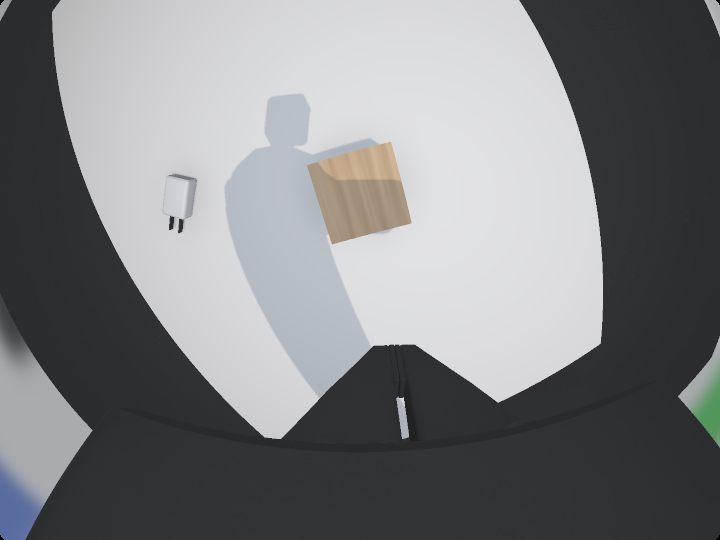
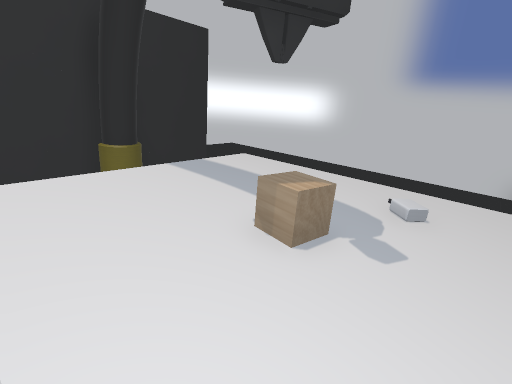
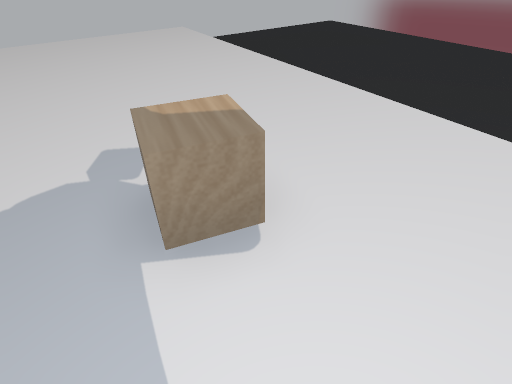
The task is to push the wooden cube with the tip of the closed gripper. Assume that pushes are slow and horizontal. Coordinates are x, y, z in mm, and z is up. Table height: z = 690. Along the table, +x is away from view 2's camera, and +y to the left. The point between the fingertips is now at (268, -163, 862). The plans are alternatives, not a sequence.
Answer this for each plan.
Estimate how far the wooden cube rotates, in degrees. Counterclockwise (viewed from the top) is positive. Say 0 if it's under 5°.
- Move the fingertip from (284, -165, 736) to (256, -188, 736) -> -15
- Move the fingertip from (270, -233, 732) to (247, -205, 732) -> 0
